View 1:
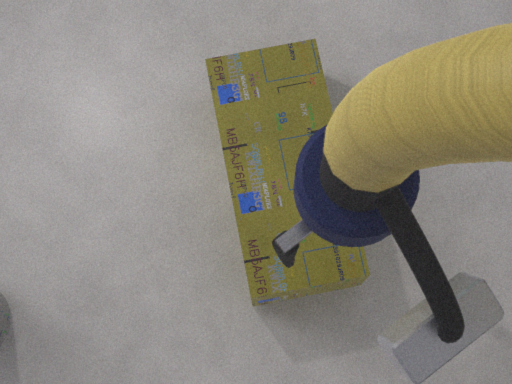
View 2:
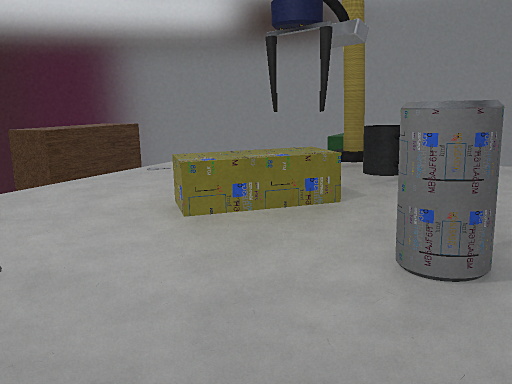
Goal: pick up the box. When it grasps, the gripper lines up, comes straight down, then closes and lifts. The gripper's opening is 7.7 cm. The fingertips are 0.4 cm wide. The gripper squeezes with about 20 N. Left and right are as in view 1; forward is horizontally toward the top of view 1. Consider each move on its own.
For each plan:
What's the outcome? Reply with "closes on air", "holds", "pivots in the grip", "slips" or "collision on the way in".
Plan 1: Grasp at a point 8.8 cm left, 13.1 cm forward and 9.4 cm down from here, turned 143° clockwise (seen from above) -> slips
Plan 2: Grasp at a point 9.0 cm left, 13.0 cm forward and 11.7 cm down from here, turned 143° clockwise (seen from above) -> collision on the way in
